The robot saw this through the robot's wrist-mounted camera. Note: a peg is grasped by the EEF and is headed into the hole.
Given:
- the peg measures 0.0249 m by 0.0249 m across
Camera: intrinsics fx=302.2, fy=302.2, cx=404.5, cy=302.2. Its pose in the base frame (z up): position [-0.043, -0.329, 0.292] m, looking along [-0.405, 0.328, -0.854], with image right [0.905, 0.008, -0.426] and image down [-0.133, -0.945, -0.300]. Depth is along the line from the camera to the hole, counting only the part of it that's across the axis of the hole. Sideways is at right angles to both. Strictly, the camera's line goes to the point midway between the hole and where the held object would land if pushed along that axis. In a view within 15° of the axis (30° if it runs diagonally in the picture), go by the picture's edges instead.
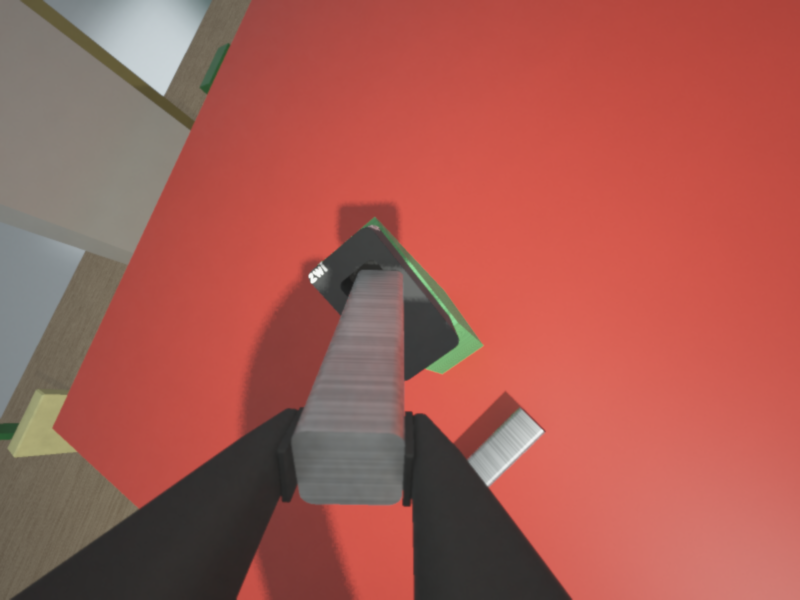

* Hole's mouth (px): (369, 288)
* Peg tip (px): (380, 291)
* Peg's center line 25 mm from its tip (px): (376, 311)
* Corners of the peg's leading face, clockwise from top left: (357, 269), (403, 271), (401, 312), (358, 310)
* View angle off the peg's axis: 23 deg
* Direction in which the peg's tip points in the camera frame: [-0.01, -0.42, 0.91]
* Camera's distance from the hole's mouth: 17.2 cm
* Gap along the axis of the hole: 2 mm
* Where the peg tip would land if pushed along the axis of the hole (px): (380, 290)
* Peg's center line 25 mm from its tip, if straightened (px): (376, 304)
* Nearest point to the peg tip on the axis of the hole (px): (369, 289)

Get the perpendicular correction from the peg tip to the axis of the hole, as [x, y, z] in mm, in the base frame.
[-5.3, 0.8, 3.1]

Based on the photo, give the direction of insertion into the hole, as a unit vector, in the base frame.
[-0.35, 0.59, -0.73]

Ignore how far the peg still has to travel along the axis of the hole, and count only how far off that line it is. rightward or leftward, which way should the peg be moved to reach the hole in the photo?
leftward

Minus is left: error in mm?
6 mm

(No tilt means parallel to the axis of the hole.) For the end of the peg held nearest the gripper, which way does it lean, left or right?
right

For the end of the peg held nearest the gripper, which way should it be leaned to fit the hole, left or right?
left

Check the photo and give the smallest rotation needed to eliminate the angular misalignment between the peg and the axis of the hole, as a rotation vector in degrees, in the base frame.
[-7, -1, 3]

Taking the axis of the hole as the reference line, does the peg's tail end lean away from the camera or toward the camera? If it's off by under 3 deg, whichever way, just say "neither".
Away

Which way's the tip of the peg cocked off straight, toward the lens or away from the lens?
Toward
